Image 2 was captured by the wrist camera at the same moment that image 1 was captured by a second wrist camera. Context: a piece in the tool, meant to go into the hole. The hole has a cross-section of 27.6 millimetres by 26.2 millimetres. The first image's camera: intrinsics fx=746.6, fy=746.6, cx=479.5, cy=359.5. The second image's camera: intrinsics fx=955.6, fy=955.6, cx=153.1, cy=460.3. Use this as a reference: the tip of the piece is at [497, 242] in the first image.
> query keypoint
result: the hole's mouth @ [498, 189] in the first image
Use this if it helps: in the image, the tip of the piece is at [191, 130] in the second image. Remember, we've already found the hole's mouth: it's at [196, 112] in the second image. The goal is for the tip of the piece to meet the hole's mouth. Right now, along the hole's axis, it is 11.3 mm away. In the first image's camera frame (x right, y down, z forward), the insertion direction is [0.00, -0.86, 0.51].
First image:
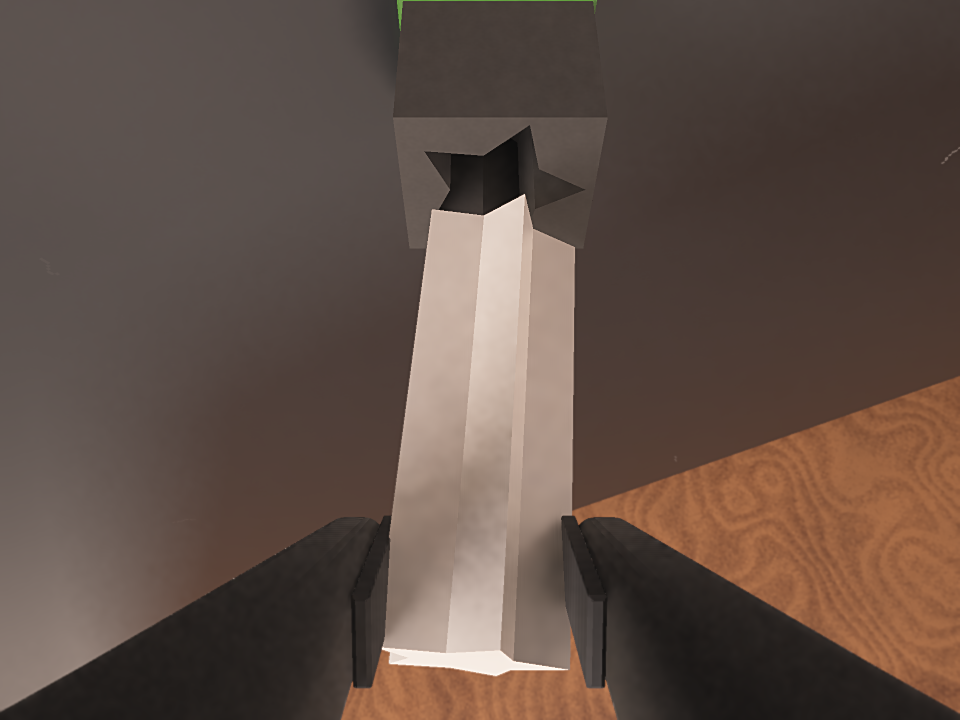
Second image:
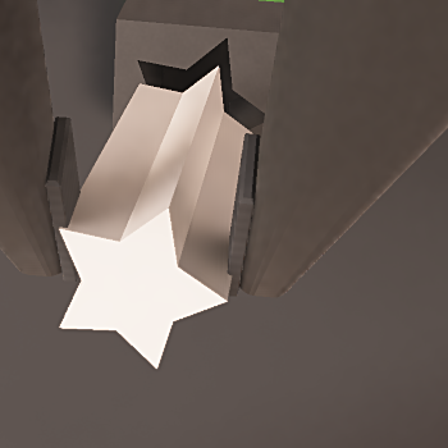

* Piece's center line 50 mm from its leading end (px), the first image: [473, 559]
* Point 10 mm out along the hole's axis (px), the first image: [498, 236]
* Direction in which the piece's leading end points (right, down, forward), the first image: [0.07, -0.87, 0.48]
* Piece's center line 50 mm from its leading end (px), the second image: [148, 249]
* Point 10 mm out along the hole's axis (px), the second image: [193, 128]
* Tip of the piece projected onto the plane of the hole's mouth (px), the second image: [194, 112]
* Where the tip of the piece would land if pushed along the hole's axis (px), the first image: [496, 189]

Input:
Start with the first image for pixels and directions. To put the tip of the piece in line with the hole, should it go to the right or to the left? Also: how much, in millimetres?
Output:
Right, 0.3 mm

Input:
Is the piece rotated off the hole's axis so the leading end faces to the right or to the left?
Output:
Right

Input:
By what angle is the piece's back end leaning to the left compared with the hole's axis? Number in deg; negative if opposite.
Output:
4

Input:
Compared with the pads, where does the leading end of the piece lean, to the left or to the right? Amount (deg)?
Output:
Right, 4 degrees

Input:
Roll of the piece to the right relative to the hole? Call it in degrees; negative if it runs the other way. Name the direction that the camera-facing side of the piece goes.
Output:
0

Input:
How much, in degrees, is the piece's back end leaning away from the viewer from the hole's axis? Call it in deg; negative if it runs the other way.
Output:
2

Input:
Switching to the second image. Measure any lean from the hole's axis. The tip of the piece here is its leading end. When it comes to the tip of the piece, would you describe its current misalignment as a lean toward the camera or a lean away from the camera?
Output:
Toward

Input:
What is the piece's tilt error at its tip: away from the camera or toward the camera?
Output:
The tip is off by 2° toward the camera.
